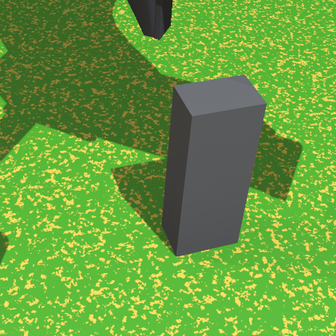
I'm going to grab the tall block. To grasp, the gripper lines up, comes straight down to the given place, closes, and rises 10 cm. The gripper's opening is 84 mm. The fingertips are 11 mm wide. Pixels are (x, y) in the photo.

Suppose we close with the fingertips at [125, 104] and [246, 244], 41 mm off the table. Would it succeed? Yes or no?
Yes
